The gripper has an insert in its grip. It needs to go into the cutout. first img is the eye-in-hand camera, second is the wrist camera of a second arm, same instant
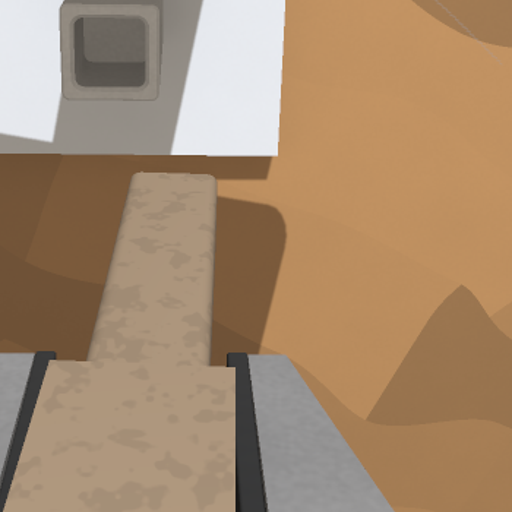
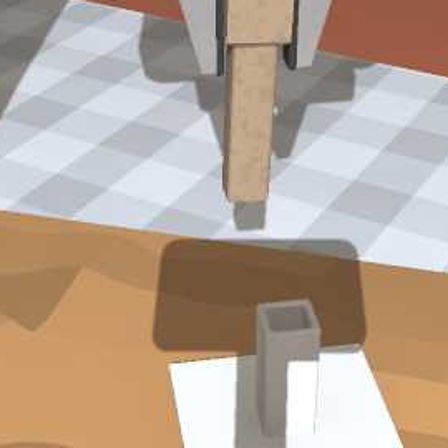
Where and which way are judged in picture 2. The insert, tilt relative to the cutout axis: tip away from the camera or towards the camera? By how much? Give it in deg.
towards, 3 degrees
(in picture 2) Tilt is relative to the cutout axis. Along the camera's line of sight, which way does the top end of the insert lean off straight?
Away from the camera
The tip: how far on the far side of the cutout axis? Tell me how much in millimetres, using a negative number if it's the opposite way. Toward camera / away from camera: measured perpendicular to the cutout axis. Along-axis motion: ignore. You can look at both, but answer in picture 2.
+10
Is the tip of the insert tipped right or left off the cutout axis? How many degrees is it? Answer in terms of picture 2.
left, 3 degrees
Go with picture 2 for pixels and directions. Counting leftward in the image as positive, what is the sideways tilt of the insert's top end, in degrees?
-3°
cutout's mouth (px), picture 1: (109, 53)
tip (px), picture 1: (173, 211)
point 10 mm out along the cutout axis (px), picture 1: (105, 70)
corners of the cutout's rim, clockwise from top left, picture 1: (72, 18), (145, 19), (145, 88), (74, 87)
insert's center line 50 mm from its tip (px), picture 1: (136, 486)
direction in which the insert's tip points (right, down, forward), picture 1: [0.05, -0.39, 0.92]
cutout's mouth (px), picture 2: (288, 316)
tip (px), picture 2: (244, 192)
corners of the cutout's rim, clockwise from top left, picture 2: (264, 306), (303, 302), (312, 326), (272, 330)
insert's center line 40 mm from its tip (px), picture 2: (252, 48)
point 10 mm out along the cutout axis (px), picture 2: (289, 288)
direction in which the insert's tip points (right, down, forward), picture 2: [-0.04, 0.80, 0.60]
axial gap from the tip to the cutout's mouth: 35 mm
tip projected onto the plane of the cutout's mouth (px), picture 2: (244, 296)
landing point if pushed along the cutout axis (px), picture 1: (175, 124)
